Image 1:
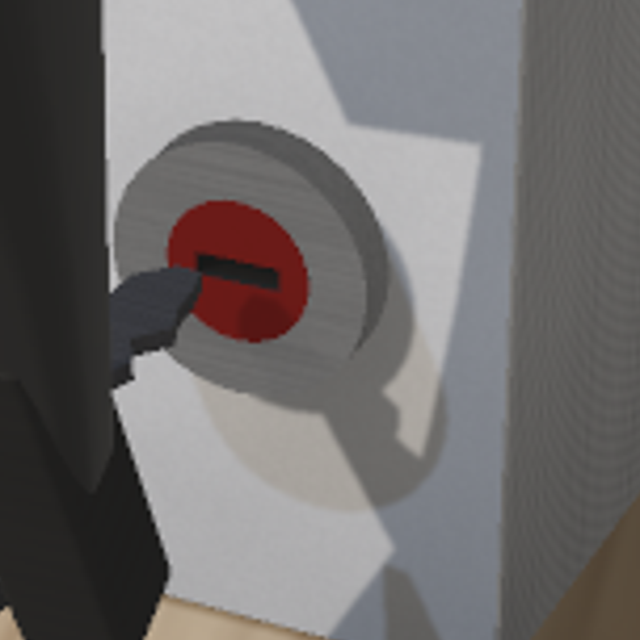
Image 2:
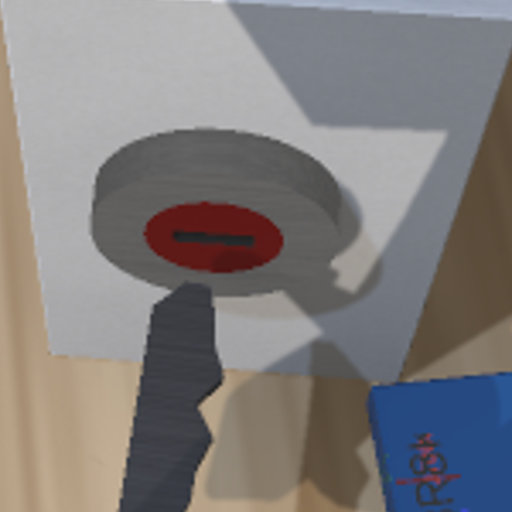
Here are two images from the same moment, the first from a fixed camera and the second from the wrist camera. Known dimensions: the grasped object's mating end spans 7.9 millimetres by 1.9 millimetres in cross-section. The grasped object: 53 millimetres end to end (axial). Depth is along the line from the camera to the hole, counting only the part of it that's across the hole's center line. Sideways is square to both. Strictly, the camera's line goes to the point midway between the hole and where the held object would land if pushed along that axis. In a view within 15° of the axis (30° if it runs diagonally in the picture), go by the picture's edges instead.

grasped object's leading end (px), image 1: (189, 278)
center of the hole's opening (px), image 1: (237, 271)
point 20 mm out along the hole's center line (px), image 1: (131, 375)
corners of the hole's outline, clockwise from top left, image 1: (195, 251), (280, 269), (280, 292), (195, 273)
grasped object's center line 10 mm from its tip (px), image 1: (129, 331)
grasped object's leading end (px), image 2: (197, 287)
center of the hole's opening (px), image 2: (213, 238)
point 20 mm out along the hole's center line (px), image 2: (198, 422)
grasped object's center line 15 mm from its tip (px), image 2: (175, 432)
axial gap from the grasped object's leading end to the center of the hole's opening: 7.0 mm
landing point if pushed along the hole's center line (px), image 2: (203, 224)
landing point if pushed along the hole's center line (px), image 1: (225, 243)
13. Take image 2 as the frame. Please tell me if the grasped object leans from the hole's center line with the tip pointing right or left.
right
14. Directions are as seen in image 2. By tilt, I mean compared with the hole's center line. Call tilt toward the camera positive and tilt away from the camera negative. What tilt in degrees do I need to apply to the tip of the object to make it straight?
-2°
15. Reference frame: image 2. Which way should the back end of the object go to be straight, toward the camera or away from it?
Toward the camera, by 2°.
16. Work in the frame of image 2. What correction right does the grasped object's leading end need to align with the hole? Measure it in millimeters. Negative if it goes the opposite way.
1.1
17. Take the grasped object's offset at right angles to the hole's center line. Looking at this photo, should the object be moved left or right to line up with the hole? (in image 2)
It should be moved right.
